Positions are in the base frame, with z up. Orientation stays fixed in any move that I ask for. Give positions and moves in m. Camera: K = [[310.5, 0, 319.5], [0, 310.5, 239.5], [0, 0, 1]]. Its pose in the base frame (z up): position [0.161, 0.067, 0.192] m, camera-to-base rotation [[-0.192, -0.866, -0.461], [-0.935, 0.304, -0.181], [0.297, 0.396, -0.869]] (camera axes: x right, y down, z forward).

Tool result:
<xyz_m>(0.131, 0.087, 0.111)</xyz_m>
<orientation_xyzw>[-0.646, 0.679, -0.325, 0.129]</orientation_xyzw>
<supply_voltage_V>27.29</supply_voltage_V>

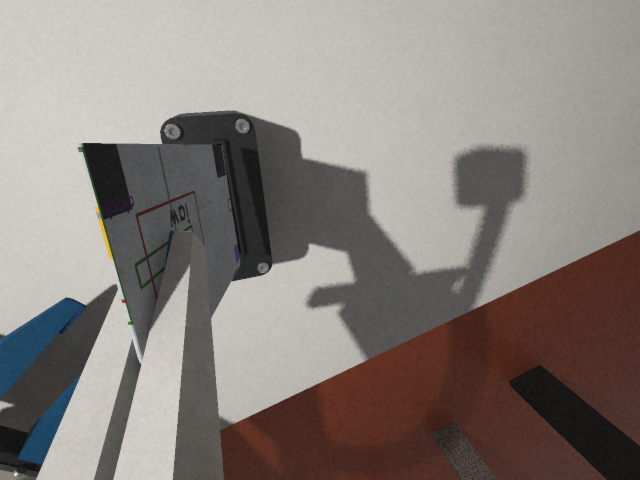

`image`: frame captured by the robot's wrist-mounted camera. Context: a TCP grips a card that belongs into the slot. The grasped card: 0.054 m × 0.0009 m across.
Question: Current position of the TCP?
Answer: (0.131, 0.087, 0.111)
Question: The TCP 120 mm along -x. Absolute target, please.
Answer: (0.011, 0.087, 0.111)
